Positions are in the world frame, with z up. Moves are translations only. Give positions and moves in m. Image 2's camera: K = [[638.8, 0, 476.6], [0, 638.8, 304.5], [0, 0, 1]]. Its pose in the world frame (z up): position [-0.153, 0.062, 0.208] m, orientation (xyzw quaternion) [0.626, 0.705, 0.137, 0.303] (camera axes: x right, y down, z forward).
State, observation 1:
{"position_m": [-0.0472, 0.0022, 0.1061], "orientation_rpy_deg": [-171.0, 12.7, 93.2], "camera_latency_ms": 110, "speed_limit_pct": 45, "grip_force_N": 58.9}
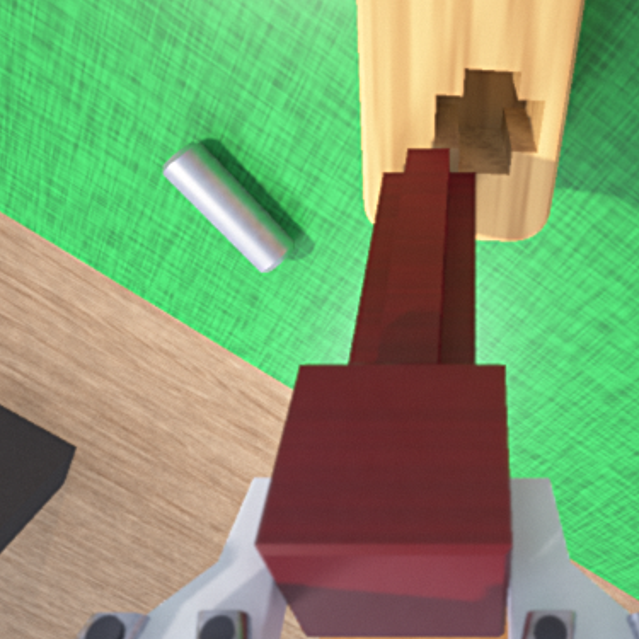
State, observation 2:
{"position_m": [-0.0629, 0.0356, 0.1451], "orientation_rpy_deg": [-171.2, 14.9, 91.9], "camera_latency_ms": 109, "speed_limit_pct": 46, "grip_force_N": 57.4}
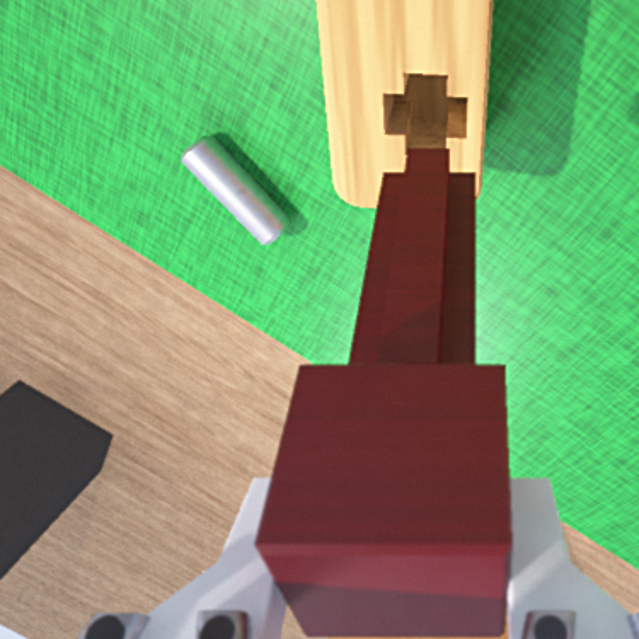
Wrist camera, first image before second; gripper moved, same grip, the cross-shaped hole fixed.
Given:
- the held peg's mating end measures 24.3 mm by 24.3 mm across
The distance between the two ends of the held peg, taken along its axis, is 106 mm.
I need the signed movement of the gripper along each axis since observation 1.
[-0.0157, 0.0334, 0.0390]
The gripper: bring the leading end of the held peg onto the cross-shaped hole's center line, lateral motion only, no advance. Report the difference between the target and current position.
[-0.0002, -0.0044, 0.0012]
